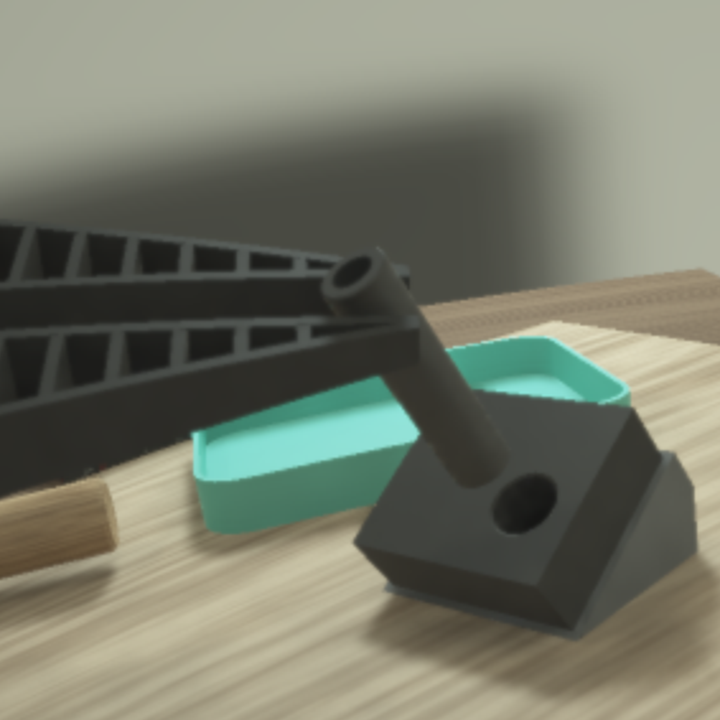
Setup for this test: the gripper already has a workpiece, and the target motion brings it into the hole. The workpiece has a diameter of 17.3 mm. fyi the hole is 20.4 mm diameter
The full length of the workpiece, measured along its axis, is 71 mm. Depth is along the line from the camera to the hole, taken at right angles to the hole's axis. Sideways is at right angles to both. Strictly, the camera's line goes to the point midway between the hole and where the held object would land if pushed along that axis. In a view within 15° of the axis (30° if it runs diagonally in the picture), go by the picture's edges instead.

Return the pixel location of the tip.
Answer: x=481, y=462
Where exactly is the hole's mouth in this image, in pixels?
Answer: x=523, y=503
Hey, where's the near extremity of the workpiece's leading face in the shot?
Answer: x=493, y=479
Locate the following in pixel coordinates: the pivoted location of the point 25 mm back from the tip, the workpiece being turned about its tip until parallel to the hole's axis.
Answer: x=436, y=403
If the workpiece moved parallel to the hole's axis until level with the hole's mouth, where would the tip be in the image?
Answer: x=518, y=512
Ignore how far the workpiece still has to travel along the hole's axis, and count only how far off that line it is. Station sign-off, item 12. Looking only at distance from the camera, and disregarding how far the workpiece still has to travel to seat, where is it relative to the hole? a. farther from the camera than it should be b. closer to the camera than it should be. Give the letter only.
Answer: b
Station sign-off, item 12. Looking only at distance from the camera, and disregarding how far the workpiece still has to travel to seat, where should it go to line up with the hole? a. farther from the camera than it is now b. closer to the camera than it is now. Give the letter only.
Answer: a
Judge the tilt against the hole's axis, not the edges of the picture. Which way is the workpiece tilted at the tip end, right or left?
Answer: Left
